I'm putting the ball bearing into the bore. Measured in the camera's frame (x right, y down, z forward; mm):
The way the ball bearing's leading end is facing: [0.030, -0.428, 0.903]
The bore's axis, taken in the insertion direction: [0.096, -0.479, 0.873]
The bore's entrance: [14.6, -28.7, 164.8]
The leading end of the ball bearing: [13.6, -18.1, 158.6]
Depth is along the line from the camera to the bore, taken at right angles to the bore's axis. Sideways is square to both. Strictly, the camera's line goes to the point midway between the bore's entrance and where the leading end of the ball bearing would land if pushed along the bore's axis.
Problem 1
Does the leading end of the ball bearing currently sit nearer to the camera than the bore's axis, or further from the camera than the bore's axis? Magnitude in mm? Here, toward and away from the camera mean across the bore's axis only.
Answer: Further, 6.3 mm
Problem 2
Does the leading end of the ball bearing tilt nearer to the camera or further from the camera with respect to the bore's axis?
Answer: Further
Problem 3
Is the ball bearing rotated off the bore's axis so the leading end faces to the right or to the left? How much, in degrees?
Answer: Left, 4°
